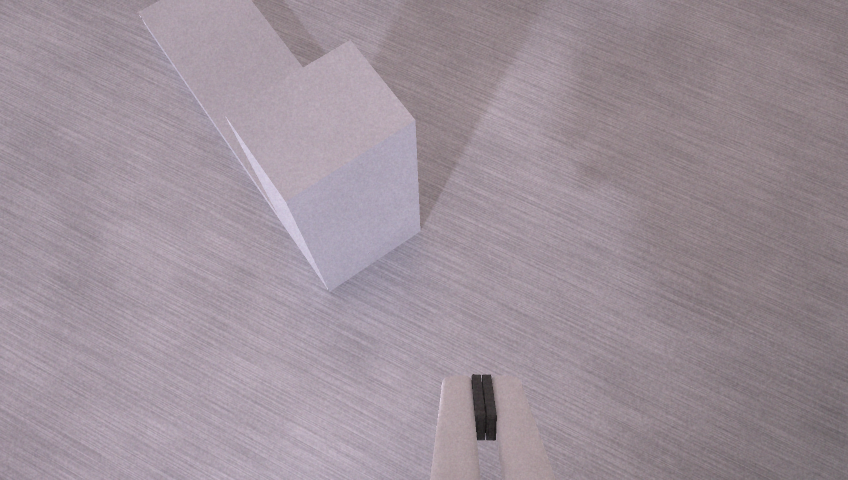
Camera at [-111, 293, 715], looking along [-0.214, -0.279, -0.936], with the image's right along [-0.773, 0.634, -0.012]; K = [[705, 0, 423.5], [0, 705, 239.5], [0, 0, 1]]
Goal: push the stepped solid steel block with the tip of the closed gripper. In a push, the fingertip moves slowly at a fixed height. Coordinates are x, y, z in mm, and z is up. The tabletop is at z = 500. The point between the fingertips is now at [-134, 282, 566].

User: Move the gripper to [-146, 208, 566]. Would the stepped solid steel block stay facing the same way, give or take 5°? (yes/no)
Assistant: yes
